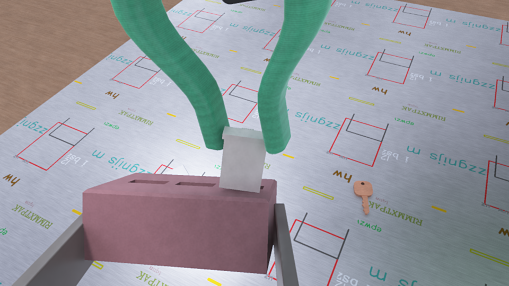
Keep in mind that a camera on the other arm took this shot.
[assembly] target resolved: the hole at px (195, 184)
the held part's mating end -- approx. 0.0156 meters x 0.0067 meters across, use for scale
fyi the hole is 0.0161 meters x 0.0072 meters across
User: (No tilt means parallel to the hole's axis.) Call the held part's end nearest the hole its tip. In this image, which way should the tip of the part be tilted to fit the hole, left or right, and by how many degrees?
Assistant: Right, 4 degrees

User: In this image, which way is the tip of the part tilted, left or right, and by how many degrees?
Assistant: Left, 4 degrees

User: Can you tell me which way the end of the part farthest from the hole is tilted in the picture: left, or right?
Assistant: Right

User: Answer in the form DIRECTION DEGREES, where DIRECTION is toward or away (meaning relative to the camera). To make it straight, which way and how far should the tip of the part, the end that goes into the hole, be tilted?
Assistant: toward 22

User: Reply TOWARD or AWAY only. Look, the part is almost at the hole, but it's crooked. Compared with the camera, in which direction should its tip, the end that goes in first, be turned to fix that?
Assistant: TOWARD

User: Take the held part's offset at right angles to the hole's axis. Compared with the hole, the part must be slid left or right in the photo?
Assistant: Left

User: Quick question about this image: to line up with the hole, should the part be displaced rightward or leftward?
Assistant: It should be displaced leftward.

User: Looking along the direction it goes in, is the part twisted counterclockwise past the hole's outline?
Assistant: Yes.

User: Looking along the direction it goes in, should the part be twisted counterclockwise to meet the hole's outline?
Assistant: No.

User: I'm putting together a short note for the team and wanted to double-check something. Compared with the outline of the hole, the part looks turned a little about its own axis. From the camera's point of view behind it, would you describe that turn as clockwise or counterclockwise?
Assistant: Counterclockwise

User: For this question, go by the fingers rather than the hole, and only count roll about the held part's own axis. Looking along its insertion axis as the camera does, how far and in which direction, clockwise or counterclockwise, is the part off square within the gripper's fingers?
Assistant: It's 20° counterclockwise off square in the fingers.

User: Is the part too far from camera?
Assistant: No

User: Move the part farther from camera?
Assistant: Yes
